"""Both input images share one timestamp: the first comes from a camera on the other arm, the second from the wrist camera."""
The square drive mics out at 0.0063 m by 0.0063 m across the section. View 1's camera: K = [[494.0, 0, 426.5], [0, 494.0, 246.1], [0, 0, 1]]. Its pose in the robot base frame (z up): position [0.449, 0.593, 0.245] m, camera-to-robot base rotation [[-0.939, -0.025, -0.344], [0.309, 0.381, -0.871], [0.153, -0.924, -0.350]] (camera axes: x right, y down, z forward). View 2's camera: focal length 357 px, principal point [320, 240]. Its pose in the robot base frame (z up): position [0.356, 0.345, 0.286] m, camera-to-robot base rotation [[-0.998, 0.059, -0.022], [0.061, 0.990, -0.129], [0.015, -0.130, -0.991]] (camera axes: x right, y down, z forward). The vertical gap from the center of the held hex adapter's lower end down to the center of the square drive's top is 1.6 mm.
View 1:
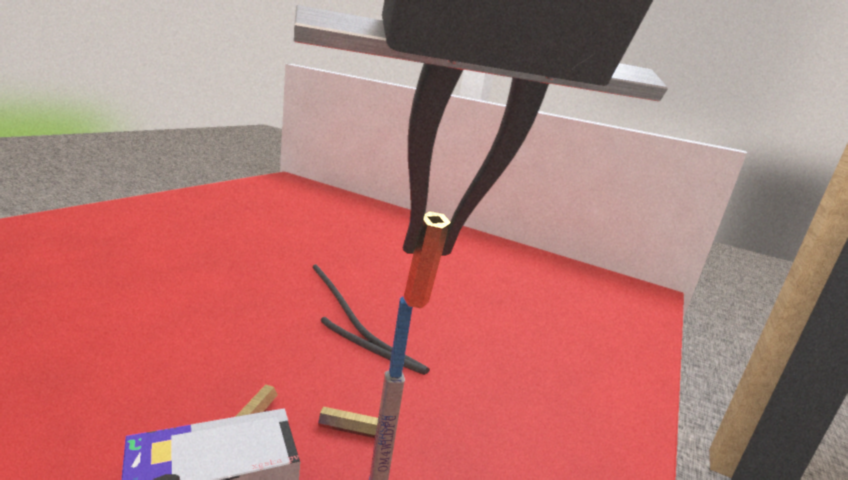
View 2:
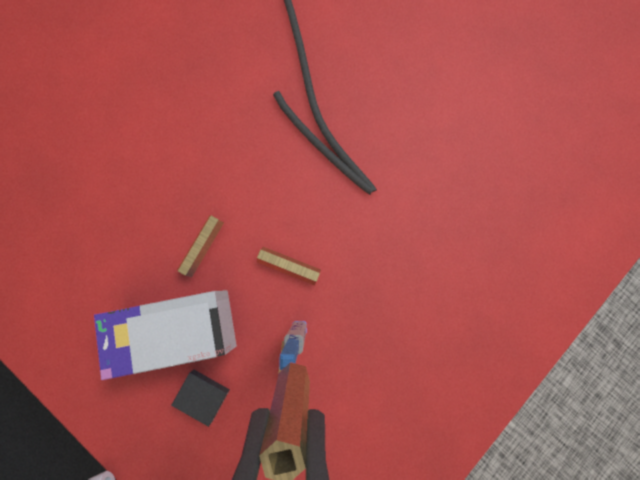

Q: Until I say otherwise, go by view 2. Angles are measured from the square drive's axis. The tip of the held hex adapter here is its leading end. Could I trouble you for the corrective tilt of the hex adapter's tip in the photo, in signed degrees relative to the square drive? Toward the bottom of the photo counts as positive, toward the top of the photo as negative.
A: +14°
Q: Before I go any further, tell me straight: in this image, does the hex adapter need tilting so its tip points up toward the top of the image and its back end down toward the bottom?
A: No
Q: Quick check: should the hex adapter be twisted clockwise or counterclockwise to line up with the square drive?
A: clockwise
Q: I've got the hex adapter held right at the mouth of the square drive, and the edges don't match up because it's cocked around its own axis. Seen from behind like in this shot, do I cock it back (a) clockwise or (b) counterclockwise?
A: a
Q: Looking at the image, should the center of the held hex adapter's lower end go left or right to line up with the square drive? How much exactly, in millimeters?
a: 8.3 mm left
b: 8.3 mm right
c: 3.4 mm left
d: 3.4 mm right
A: c
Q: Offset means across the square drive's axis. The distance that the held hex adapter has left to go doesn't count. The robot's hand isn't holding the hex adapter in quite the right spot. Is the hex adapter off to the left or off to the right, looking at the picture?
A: It's off to the right.
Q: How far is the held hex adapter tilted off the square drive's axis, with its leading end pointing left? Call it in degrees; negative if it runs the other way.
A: -1
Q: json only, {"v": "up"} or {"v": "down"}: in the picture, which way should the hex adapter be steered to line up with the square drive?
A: {"v": "up"}
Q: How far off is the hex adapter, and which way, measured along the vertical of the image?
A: 5.2 mm toward the bottom
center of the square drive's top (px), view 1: [406, 298]
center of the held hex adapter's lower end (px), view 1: [416, 300]
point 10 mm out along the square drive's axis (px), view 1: [409, 280]
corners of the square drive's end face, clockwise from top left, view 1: [401, 295], [410, 296], [412, 300], [403, 300]
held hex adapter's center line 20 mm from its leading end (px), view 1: [423, 269]
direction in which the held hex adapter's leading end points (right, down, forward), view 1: [-0.20, 0.81, 0.55]
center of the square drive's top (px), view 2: [286, 363]
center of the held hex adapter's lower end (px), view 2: [294, 376]
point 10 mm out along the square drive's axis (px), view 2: [284, 368]
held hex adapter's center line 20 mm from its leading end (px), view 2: [290, 403]
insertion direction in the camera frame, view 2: [-0.01, 0.13, 0.99]
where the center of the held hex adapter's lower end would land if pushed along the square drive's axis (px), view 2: [294, 375]
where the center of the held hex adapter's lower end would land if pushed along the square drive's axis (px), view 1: [415, 303]
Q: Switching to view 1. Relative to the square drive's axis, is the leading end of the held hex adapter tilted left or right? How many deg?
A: 3° left
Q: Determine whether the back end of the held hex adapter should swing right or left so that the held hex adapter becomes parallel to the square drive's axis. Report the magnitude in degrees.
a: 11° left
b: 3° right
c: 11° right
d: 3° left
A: d
